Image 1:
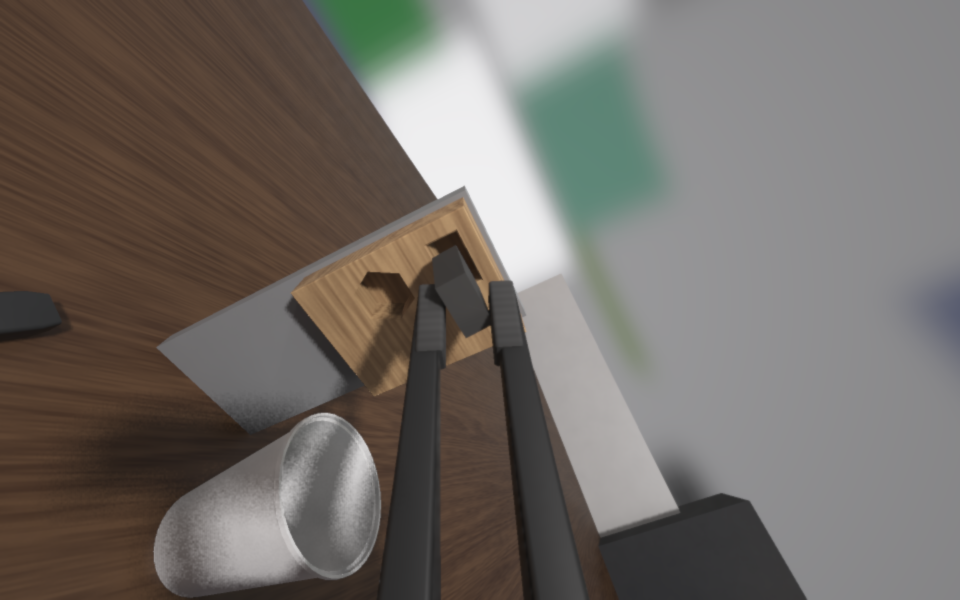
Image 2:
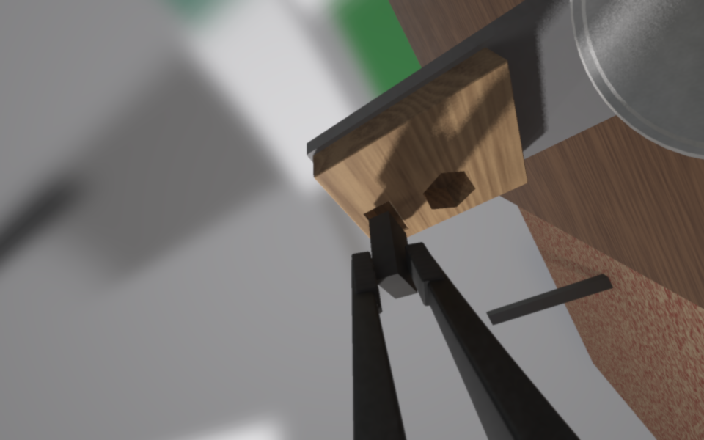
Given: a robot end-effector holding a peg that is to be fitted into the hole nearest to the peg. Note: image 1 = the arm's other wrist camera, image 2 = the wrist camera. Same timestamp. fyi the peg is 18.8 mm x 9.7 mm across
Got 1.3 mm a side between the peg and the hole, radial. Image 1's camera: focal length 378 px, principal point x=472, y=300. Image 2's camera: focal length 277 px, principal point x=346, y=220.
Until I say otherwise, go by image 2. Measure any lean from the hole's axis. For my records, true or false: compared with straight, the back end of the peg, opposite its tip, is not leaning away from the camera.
False
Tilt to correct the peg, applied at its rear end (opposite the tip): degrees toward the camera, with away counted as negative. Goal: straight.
2.9°
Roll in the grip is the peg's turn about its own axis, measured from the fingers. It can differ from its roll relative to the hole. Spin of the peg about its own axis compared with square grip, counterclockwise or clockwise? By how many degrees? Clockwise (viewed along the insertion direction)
Counterclockwise, 25.0°
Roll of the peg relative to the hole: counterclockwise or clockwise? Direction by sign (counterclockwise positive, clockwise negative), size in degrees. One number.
1.0
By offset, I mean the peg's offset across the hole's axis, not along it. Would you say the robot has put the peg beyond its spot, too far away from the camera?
No
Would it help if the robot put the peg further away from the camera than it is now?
Yes
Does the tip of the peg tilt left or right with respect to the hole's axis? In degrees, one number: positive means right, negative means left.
6.0
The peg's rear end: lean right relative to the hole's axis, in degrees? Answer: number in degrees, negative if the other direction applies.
-6.0
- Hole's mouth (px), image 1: x=454, y=263
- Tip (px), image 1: x=456, y=273
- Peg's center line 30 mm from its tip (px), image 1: x=465, y=306
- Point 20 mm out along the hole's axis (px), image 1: x=454, y=286
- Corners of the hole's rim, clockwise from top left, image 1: x=425, y=246, x=456, y=231, x=481, y=279, x=452, y=293
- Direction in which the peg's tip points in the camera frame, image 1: [-0.13, -0.39, 0.91]
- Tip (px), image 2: x=387, y=226
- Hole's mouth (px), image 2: x=387, y=221
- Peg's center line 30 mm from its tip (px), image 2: x=396, y=287
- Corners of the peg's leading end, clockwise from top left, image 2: x=368, y=219, x=388, y=210, x=406, y=233, x=387, y=240
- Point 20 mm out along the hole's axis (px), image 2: x=396, y=255
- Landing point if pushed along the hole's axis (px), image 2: x=385, y=218
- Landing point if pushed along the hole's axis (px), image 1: x=456, y=268
